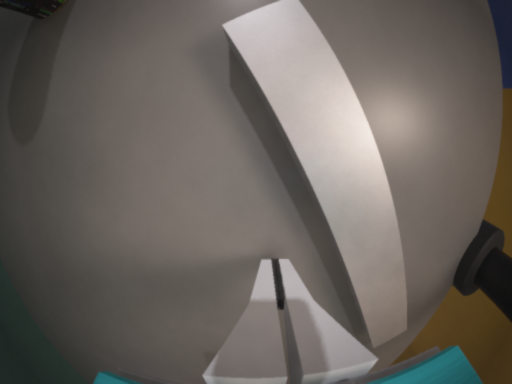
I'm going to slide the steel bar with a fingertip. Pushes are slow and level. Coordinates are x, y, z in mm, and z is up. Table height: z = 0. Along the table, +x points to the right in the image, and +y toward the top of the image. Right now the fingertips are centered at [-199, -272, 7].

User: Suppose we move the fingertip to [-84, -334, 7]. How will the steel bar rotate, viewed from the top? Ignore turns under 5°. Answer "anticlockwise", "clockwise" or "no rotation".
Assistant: anticlockwise
